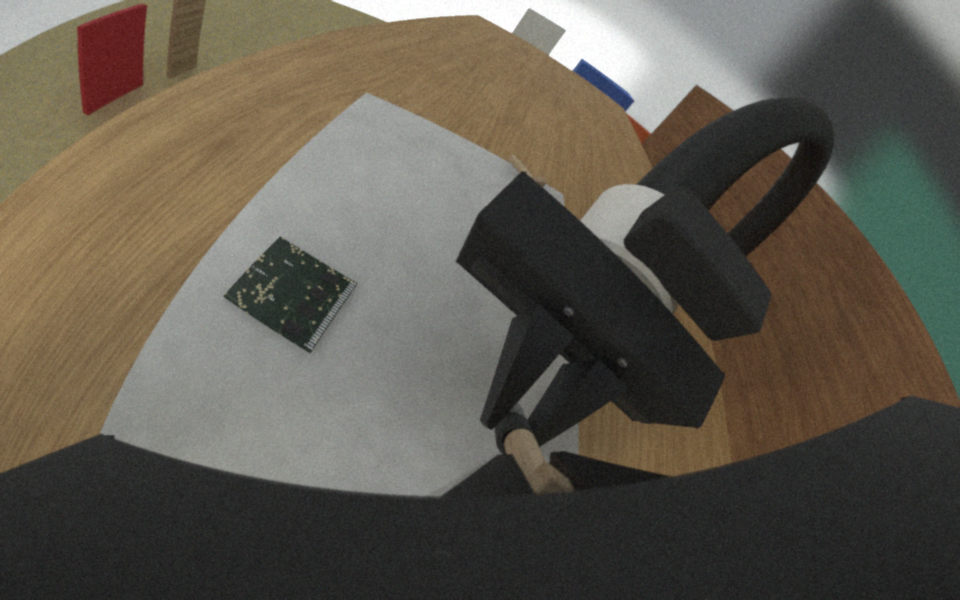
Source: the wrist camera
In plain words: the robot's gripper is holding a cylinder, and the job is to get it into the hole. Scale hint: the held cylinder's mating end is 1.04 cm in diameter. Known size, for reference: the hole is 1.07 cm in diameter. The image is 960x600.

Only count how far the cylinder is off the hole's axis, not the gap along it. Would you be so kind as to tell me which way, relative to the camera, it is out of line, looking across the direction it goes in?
Toward the camera
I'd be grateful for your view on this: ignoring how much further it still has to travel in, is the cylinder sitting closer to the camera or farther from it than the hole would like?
closer
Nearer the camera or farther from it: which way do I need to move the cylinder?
Farther from it.
